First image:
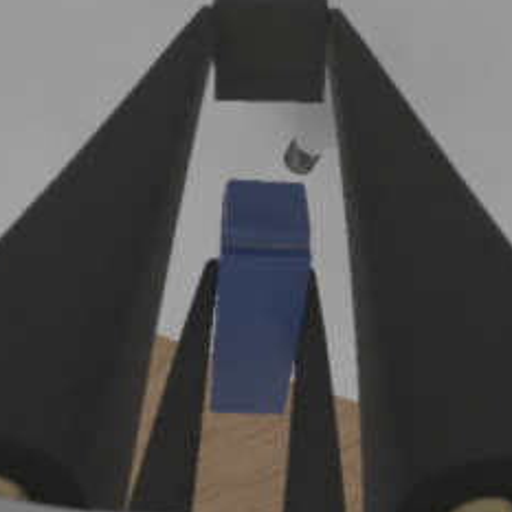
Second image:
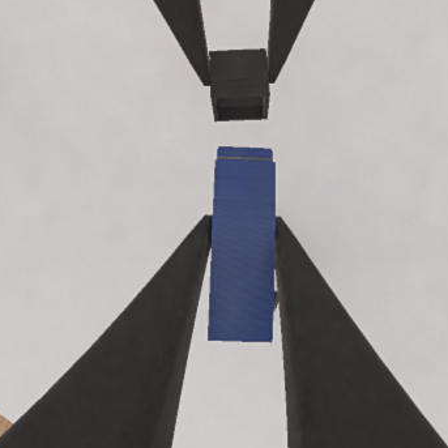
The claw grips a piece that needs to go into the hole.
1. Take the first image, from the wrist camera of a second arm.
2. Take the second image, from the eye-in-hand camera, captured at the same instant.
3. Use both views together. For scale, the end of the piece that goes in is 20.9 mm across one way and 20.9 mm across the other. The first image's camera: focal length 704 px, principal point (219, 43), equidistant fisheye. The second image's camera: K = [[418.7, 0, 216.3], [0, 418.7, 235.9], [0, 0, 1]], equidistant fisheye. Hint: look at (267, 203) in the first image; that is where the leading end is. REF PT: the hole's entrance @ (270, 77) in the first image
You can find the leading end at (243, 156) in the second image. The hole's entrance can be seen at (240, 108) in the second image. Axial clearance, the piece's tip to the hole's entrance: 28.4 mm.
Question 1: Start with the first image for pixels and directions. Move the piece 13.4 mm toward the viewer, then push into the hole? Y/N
No. That move goes the wrong way. Tilt the piece's back end 4° to the right, pivoting on its leading end. Roll it 3° anticlockwise, as seen from its back end. Shift the piece 13.4 mm away from the viewer. Then slide it straight in.
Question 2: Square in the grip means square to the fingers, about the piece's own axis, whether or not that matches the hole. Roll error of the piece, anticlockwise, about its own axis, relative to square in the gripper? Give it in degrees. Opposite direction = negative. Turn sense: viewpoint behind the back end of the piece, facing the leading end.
-3
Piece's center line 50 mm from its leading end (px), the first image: (252, 339)
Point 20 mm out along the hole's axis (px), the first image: (268, 146)
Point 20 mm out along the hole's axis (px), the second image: (242, 149)
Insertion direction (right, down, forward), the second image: [-0.03, -0.98, 0.17]
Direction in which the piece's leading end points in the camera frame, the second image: [0.04, -0.98, 0.18]
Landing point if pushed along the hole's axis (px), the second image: (240, 94)
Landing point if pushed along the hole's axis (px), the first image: (269, 103)
